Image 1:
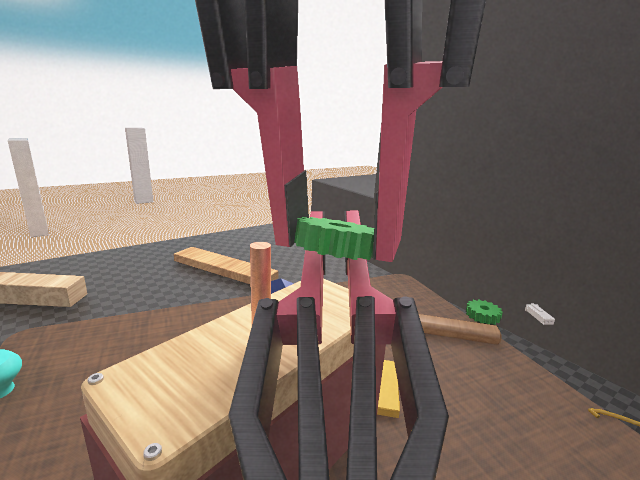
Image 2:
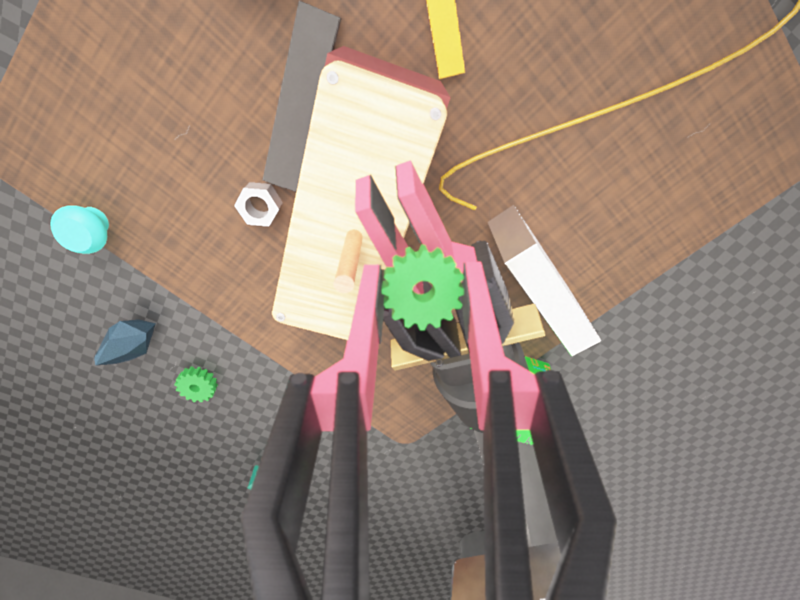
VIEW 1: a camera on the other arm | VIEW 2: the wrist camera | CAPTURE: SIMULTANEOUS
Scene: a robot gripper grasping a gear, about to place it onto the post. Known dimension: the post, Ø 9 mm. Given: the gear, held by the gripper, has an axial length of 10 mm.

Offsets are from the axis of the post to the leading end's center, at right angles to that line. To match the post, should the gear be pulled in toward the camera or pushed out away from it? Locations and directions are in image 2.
Pushed out
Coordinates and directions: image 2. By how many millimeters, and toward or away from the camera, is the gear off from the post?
6 mm toward the camera.
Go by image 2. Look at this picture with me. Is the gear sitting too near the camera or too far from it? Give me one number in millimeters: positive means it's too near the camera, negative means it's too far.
+6 mm
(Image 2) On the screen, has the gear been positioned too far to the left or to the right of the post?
It has been positioned too far to the right.
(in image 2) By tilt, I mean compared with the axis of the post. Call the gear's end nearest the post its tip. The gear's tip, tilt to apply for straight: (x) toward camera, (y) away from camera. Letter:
x
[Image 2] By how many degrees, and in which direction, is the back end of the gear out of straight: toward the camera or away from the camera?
11.5°, toward the camera
